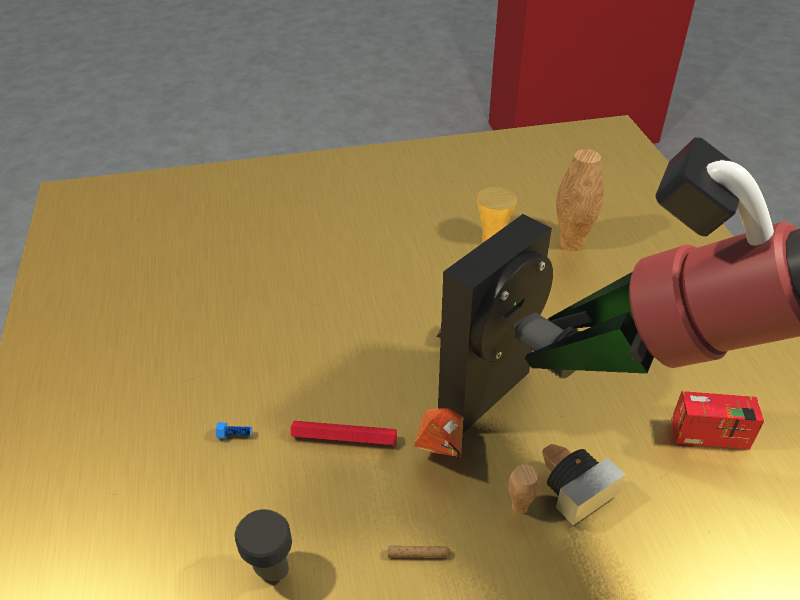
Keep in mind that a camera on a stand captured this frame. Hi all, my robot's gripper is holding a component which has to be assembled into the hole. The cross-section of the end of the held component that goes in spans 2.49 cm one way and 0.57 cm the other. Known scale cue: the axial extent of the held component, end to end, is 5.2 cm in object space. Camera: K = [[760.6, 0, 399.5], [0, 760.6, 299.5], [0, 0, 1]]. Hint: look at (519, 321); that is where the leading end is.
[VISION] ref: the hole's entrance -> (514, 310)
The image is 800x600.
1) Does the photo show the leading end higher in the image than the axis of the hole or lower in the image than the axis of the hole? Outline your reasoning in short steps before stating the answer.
Leading end at (519, 321), hole at (514, 310)
Gap along the axis ≈ 5.4 mm
Pushed straight in, it lands at (513, 318)
Its miss has a component of 6.9 px down in the image
Scale that way ≈ 1.35 px/mm
Offset = 6.9 / 1.35 = 5.1 mm
So: Lower
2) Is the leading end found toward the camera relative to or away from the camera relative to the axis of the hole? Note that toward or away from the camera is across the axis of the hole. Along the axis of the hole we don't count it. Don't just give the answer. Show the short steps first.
Leading end at (519, 321), hole at (514, 310)
Gap along the axis ≈ 5.4 mm
Pushed straight in, it lands at (513, 318)
Its miss has a component of 3.6 px away from the camera
Scale that way ≈ 0.53 px/mm
Offset = 3.6 / 0.53 = 6.8 mm
So: Away
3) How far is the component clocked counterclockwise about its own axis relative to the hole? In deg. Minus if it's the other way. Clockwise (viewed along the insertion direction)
-4
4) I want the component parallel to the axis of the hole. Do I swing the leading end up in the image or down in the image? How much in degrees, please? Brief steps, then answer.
Leading end at (519, 321)
30 mm back along its center line: (551, 342)
If it were straight, that would be at (552, 341)
The difference has a component of 2.0 px down in the image
At about 1.38 px/mm, that's 2.0 / 1.38 = 1.4 mm
Its rear end leans asin(1.4 / 30) = 3° that way, so its leading end points up in the image
So: Down, 3°
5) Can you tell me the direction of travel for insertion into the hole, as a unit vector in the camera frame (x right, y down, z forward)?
[-0.73, -0.46, 0.51]
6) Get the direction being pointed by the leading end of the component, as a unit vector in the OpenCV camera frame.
[-0.70, -0.50, 0.50]
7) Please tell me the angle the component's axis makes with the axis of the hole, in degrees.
3°
